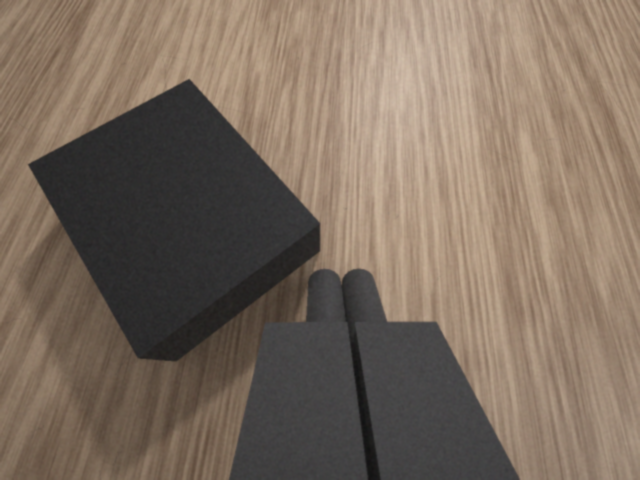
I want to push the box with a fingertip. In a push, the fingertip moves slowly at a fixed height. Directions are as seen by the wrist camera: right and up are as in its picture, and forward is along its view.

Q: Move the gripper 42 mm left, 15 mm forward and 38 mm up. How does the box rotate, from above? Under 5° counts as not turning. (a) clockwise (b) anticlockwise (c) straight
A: b

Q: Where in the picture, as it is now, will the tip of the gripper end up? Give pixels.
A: (247, 201)

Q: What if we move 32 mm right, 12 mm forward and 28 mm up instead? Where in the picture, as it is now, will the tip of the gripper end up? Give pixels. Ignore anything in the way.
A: (410, 222)

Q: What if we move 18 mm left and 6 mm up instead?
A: (297, 273)

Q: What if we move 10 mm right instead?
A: (364, 288)

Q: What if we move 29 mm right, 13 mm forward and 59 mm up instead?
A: (403, 152)
